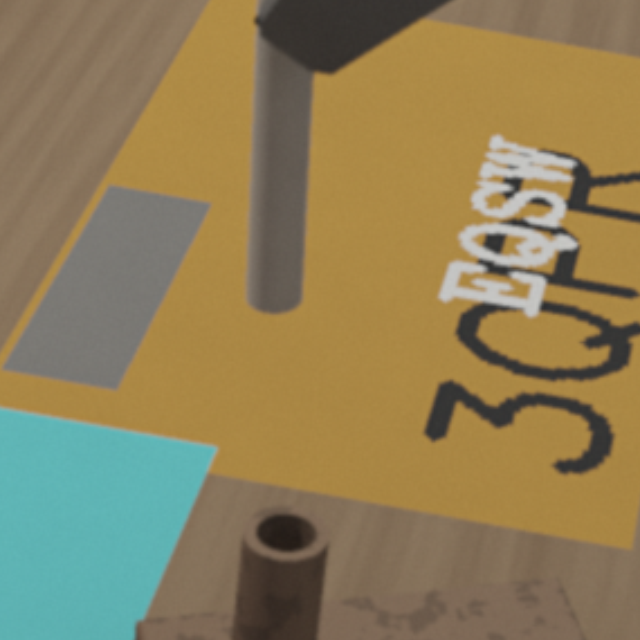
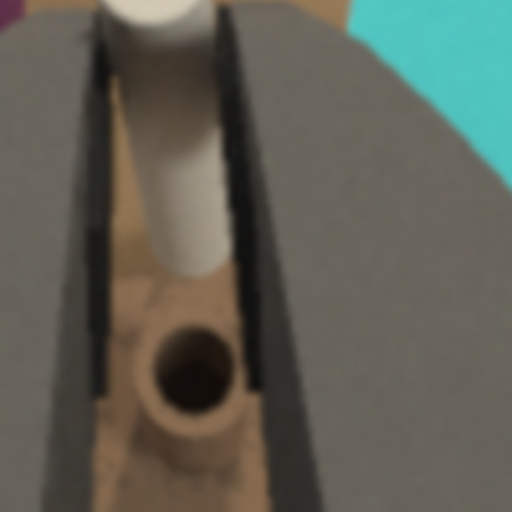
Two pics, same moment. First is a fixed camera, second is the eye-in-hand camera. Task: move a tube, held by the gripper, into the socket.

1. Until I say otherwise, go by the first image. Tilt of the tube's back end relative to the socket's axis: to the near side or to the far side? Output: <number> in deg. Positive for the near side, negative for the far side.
3
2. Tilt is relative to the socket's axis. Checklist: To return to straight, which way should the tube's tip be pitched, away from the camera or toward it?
The tip should be pitched 3° toward the camera.
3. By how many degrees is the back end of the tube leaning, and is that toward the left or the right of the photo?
3°, toward the left.
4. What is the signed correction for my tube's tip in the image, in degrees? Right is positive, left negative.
-3°
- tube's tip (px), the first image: (274, 297)
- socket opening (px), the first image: (286, 532)
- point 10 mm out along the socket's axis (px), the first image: (293, 467)
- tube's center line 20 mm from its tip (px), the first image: (280, 155)
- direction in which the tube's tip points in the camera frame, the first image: [-0.11, 0.88, 0.47]
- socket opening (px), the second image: (194, 369)
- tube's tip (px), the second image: (191, 231)
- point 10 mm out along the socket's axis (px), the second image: (194, 350)
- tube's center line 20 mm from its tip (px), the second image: (179, 155)
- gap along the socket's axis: 34.7 mm
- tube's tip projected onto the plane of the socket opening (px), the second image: (191, 315)
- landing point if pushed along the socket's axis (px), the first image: (249, 532)
